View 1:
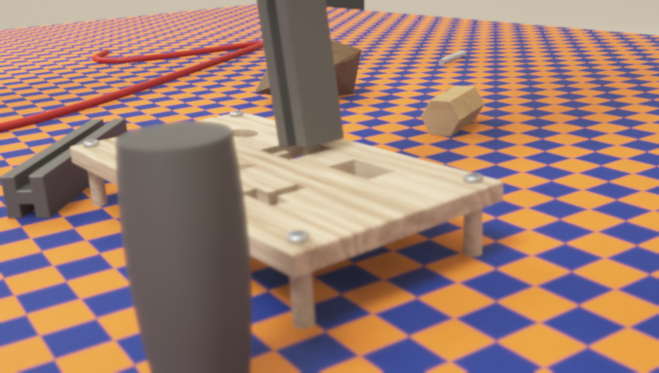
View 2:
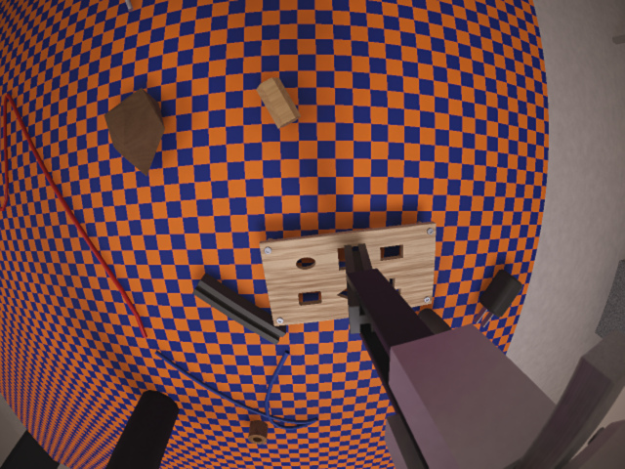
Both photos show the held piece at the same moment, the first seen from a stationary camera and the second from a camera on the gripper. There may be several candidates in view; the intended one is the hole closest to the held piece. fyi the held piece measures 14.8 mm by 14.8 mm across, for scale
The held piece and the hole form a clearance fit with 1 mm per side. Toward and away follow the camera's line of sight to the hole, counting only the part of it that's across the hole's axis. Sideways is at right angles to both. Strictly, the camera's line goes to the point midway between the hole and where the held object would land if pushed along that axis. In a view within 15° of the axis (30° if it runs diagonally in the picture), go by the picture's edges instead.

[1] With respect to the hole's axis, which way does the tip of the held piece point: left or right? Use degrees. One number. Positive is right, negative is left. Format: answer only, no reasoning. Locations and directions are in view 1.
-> 5
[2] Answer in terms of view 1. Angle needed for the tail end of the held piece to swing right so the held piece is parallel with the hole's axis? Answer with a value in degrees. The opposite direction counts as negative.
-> 5
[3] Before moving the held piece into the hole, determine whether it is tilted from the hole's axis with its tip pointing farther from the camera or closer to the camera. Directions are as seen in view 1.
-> Closer
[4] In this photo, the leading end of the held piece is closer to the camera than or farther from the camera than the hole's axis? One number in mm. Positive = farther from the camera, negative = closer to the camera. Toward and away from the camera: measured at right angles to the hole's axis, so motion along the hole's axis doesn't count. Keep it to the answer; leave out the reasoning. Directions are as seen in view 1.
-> -1
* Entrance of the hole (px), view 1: (296, 149)
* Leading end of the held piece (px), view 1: (311, 142)
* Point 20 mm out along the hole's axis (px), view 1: (292, 86)
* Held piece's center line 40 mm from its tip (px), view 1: (292, 13)
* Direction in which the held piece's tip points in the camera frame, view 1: [0.14, 0.97, 0.21]
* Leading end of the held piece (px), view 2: (355, 254)
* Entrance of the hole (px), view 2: (349, 258)
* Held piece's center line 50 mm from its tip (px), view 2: (360, 287)
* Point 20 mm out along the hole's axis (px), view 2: (355, 269)
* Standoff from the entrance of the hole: 2 mm
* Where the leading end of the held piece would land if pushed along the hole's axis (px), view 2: (354, 253)
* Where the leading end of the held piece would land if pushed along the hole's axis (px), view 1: (311, 149)
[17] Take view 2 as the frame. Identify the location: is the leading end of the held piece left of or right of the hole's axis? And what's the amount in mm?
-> Right, 5 mm
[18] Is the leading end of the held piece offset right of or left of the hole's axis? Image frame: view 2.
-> Right
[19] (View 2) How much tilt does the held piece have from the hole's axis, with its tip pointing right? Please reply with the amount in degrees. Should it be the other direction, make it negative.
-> 7
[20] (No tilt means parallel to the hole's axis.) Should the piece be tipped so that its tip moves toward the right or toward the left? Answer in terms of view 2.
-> Its tip should move toward the left.
